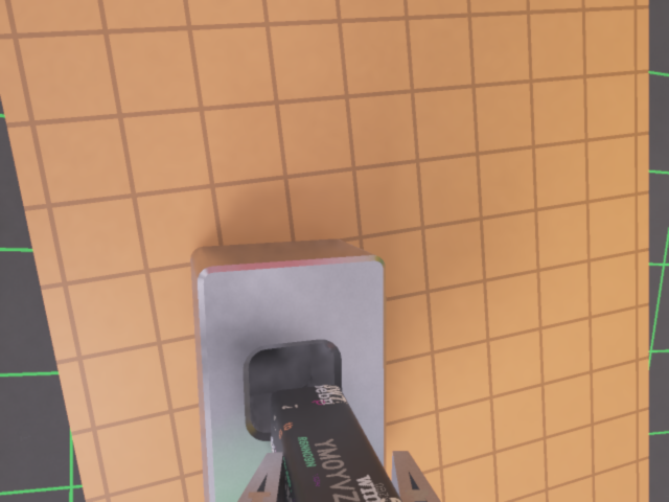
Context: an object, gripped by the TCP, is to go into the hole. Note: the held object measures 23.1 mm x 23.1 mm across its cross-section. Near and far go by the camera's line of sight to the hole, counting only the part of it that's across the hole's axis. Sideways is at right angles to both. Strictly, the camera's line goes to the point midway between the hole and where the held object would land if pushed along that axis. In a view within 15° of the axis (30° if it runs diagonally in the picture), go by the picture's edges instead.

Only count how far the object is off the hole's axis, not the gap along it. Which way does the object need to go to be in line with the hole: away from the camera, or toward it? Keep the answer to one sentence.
It needs to go toward the camera.
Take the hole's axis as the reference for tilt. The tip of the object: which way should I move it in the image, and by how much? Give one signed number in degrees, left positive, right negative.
5°
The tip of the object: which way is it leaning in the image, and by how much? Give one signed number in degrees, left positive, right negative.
-5°
